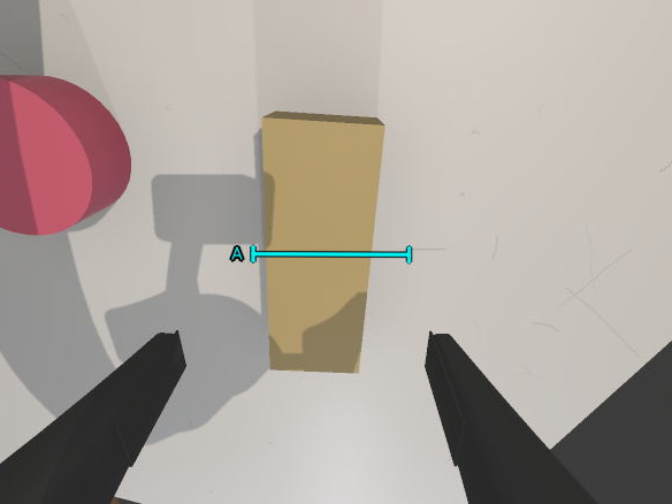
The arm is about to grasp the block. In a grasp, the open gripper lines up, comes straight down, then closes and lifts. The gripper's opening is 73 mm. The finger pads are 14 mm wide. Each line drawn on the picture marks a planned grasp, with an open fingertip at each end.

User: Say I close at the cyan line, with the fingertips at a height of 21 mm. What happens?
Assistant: It's held firmly, and lifts cleanly.
